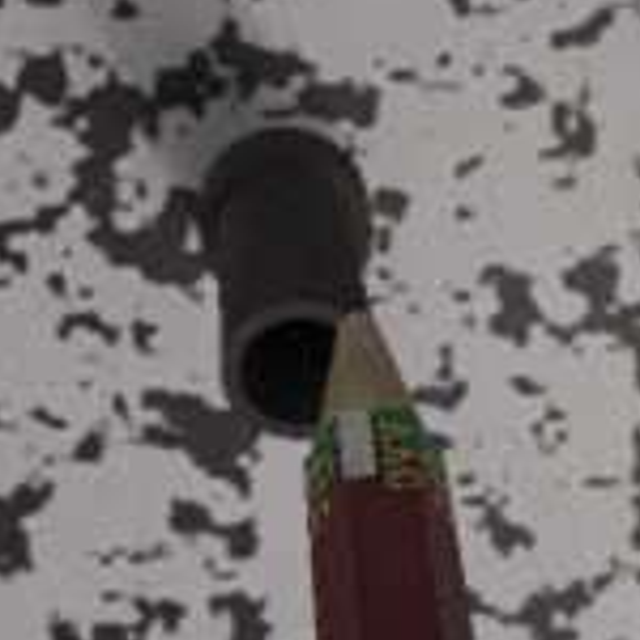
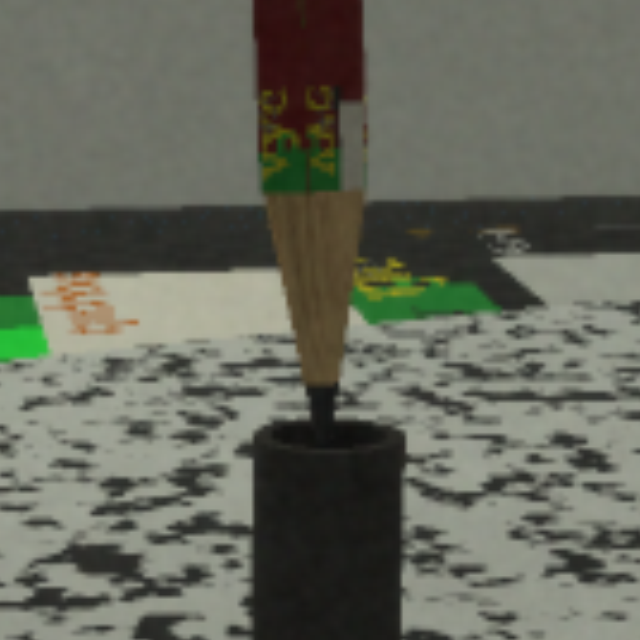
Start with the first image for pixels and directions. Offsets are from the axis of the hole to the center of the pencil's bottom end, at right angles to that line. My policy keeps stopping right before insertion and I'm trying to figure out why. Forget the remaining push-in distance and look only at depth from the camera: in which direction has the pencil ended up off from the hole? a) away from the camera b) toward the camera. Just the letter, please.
b

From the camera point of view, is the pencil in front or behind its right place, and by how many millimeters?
In front, 9 mm

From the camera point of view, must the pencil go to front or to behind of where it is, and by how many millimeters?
To behind, 9 mm

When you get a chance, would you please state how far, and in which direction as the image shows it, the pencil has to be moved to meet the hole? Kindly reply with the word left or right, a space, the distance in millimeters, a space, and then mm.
left 6 mm

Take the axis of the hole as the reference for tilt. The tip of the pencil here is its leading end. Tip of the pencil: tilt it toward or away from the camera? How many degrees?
Away, 8°
